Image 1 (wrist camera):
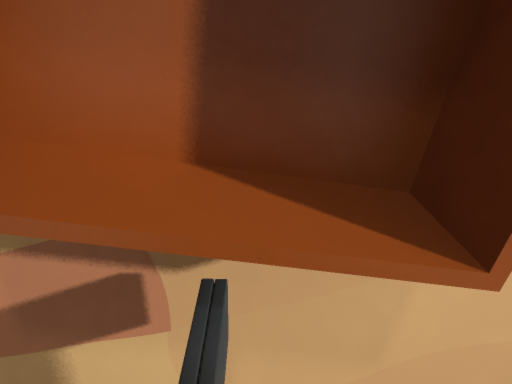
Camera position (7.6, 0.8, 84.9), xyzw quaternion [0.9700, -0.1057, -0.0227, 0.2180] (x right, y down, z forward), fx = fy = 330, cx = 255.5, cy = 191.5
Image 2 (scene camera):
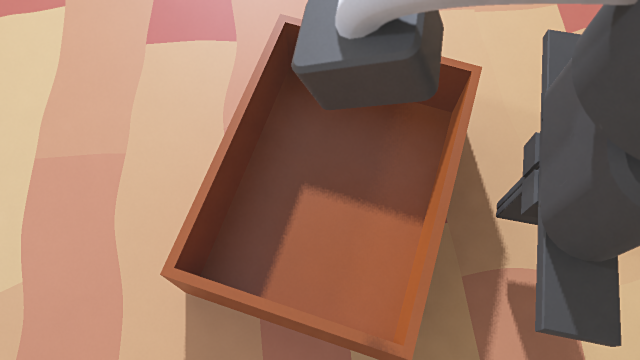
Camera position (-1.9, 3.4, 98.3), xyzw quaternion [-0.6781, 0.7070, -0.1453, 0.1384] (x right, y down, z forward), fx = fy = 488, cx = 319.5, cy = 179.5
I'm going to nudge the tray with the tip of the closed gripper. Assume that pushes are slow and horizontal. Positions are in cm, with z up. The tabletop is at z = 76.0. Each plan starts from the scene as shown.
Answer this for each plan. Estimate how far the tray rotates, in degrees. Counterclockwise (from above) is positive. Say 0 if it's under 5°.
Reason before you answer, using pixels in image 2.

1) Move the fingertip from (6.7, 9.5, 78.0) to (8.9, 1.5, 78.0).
Center of mass: (334, 184)
Path: (175, 187) to (349, 137)
Looking along the push, its line passes 1.8 cm left of the center of mass.
Pushing on the left turns it clockwise.
Answer: -18

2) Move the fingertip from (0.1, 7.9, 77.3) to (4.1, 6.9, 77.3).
Center of mass: (334, 184)
Path: (206, 341) to (233, 245)
Looking along the push, its line passes 3.8 cm left of the center of mass.
Pushing on the left turns it clockwise.
Answer: -10
